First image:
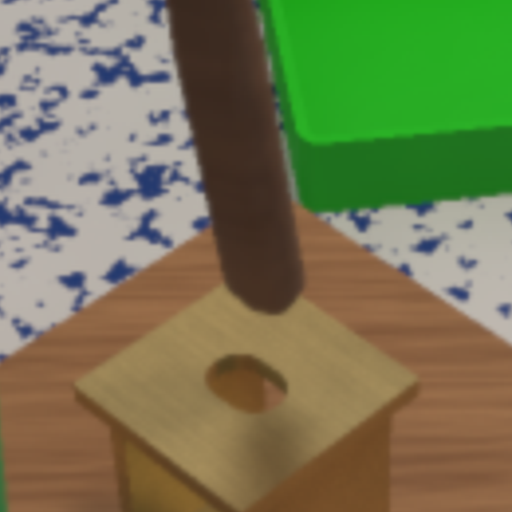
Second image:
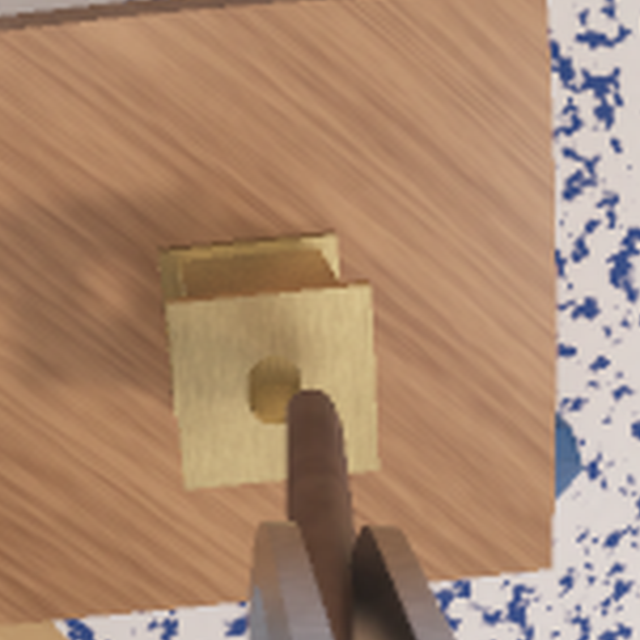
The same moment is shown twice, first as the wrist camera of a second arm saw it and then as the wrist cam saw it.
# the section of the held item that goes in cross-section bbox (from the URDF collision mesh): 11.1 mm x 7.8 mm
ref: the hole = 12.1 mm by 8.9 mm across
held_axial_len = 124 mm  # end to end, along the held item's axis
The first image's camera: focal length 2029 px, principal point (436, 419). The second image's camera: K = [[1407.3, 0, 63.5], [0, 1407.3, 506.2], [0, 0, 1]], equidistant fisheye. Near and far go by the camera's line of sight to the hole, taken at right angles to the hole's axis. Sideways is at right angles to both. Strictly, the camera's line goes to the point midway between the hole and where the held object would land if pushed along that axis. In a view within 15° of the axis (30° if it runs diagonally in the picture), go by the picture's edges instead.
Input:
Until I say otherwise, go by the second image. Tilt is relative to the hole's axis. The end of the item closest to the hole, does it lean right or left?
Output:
It leans right.
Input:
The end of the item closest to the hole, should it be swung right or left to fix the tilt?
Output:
It should be swung left.
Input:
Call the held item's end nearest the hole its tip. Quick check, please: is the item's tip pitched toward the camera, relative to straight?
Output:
No
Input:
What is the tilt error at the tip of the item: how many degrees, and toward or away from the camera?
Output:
3° away from the camera
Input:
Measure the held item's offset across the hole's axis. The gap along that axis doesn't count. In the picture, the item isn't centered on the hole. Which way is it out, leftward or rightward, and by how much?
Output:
Rightward, 4.7 mm
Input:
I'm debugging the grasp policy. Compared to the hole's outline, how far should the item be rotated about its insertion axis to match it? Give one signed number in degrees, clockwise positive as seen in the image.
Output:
18°
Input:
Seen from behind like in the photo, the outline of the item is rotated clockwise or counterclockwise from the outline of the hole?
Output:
counterclockwise
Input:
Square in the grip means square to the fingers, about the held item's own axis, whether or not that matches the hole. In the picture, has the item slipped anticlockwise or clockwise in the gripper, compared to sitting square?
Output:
anticlockwise
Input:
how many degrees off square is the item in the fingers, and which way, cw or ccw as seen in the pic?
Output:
27° ccw
